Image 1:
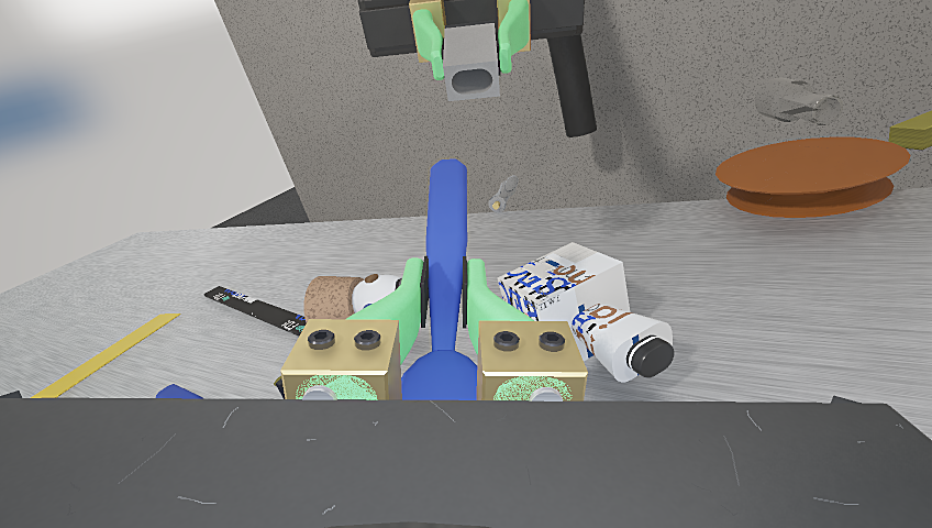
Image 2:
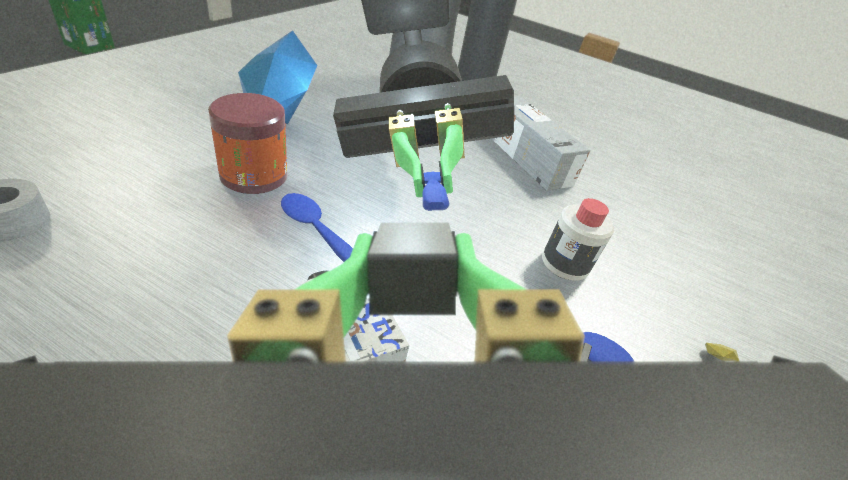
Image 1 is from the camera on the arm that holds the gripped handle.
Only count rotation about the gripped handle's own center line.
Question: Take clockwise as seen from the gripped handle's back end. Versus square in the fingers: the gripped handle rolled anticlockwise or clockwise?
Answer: Anticlockwise
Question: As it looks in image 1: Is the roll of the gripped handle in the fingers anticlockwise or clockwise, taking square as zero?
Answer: Anticlockwise
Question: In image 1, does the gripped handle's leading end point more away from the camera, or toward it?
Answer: Away
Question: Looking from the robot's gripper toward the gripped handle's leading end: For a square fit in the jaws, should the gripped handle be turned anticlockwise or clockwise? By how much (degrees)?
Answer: 5.4 degrees clockwise
